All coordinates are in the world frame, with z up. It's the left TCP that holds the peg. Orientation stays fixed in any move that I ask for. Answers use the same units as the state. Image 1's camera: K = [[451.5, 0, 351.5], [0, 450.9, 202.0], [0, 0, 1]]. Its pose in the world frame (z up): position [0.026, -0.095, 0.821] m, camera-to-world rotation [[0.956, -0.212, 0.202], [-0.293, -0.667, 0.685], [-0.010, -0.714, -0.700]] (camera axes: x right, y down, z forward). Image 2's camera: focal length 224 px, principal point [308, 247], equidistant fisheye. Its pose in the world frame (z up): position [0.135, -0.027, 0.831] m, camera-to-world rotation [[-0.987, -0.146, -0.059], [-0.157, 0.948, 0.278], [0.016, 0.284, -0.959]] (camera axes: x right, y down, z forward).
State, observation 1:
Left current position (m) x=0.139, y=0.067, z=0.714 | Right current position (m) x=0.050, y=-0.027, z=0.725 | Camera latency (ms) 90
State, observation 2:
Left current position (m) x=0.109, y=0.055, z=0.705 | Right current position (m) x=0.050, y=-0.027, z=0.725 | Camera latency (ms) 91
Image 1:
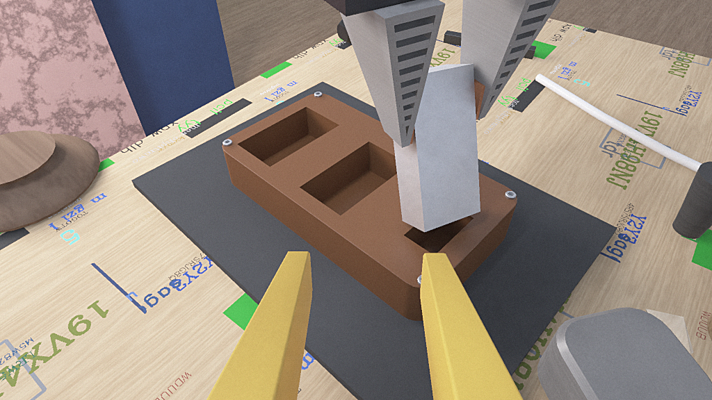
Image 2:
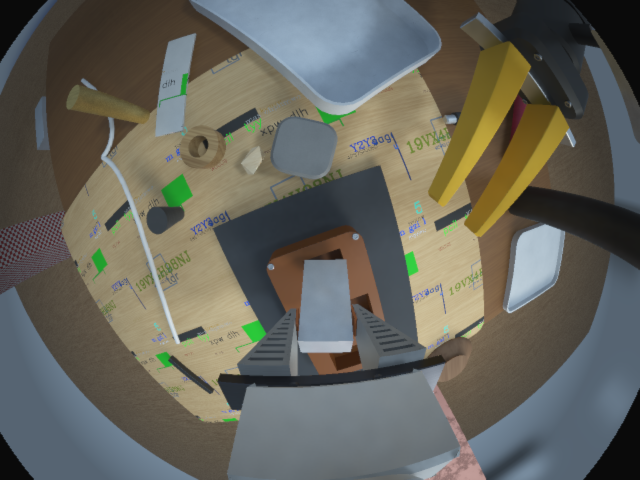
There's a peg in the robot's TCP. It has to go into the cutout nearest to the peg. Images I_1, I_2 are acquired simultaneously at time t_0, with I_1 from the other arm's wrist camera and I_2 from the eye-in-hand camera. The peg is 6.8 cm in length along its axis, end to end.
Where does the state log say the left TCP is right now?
x=0.109, y=0.055, z=0.705

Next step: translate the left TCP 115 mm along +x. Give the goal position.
x=0.224, y=0.055, z=0.705

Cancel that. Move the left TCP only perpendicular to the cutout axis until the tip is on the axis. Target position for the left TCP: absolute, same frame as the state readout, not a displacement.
x=0.109, y=0.055, z=0.705

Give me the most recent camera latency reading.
91 ms
